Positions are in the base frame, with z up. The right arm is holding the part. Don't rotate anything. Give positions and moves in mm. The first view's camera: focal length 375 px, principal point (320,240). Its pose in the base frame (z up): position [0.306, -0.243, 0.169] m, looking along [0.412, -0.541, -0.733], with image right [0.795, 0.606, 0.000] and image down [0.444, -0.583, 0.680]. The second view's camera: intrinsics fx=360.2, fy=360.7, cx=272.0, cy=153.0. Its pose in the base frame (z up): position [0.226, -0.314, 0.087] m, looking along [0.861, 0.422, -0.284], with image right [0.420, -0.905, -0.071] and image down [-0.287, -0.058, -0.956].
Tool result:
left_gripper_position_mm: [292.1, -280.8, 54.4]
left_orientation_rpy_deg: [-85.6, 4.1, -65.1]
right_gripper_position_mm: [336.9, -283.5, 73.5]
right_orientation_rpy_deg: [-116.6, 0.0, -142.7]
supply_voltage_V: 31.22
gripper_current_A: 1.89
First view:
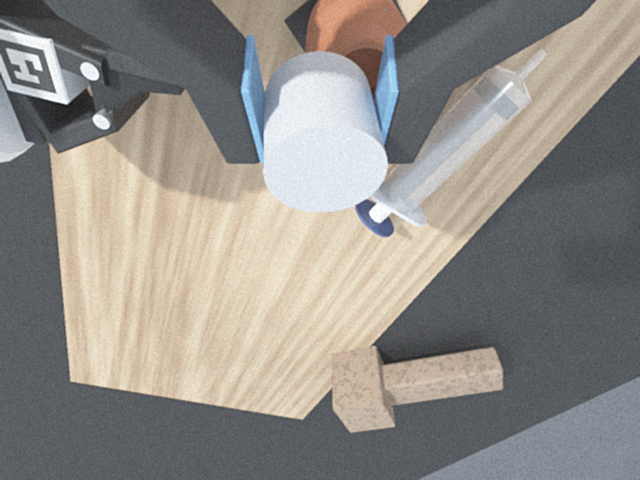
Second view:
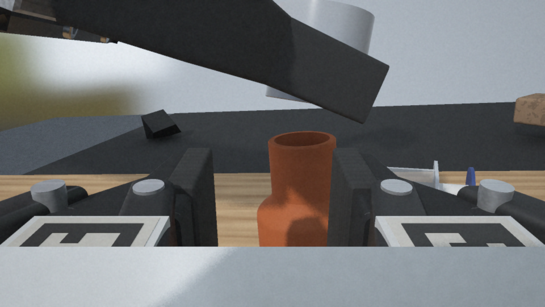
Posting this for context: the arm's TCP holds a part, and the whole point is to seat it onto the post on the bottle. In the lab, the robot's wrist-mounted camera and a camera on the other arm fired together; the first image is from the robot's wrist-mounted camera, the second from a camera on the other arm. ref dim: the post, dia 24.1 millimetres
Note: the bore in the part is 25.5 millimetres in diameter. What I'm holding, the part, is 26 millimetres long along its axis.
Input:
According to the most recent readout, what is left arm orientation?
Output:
[-85.6, 4.1, -65.1]
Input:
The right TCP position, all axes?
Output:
[336.9, -283.5, 73.5]
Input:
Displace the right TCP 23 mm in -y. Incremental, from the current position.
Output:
[0.0, -23.0, 0.0]
